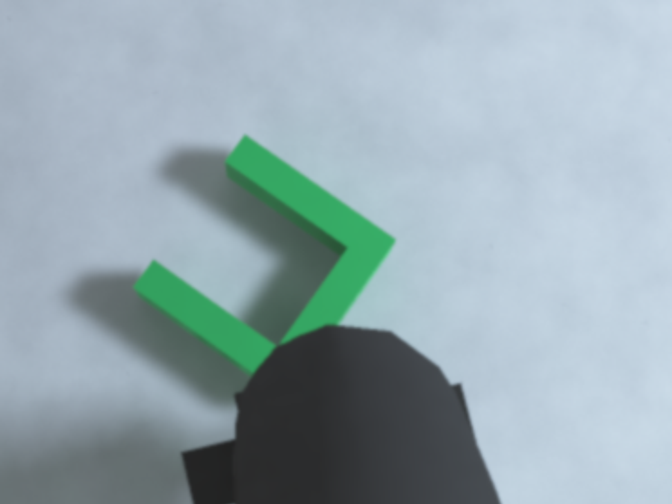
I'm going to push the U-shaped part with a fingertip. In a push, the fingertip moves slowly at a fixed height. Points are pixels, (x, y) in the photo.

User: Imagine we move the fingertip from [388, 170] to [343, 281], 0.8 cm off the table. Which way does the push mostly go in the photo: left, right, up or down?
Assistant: down

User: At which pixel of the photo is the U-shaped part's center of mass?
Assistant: [280, 279]

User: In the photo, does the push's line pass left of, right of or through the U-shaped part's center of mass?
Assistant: Right of it

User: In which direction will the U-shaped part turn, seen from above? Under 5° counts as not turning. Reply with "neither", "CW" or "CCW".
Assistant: CW
